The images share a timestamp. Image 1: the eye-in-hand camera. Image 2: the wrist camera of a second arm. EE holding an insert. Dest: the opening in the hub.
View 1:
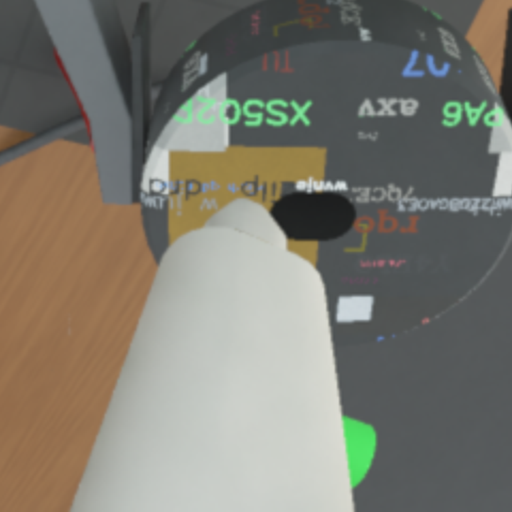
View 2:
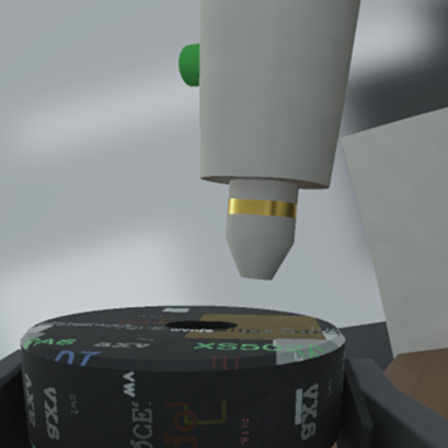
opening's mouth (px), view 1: (312, 216)
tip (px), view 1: (247, 211)
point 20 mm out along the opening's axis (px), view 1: (319, 295)
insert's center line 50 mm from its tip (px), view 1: (222, 457)
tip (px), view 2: (256, 278)
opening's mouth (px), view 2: (201, 324)
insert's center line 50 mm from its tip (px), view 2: (277, 20)
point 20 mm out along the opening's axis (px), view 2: (202, 227)
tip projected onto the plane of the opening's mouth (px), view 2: (255, 334)
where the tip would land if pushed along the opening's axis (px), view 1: (247, 172)

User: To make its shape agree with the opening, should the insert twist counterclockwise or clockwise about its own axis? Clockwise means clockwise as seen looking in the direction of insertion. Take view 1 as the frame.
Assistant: counterclockwise

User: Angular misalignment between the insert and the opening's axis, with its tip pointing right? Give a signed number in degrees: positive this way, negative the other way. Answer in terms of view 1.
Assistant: 4

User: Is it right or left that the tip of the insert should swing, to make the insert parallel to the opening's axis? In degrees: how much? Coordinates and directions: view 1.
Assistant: left, 4°

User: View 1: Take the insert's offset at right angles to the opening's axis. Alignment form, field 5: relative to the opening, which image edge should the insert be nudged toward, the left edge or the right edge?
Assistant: Right edge

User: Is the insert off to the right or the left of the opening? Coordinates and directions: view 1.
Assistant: It's off to the left.

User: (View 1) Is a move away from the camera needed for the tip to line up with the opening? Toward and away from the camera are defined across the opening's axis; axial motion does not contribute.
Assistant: yes

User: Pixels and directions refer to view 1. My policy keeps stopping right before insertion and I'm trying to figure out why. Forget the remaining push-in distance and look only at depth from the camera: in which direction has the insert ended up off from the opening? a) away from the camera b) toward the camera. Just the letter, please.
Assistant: b

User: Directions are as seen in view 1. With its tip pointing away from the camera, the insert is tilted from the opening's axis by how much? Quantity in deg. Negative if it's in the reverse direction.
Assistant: 0
